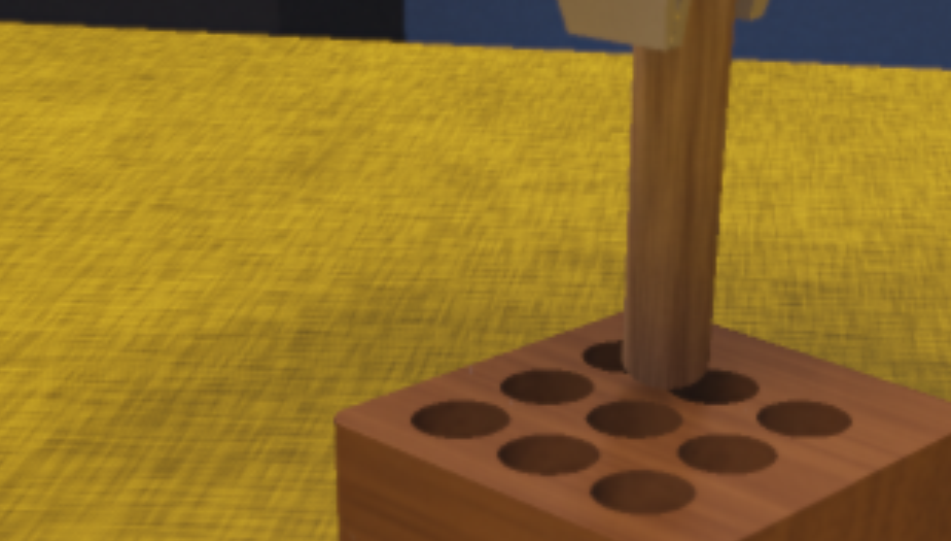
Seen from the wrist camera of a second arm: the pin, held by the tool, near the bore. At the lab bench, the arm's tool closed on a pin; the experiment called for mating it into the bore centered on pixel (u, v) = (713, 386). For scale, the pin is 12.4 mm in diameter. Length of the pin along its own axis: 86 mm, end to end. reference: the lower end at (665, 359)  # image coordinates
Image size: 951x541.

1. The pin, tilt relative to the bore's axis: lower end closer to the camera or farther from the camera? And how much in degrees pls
farther, 20°
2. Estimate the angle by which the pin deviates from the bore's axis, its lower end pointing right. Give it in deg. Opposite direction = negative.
-1
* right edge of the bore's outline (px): (759, 388)
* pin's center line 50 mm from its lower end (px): (681, 65)
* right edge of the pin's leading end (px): (709, 361)
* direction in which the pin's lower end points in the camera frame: [-0.09, 0.74, 0.66]
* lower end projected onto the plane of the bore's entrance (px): (665, 386)
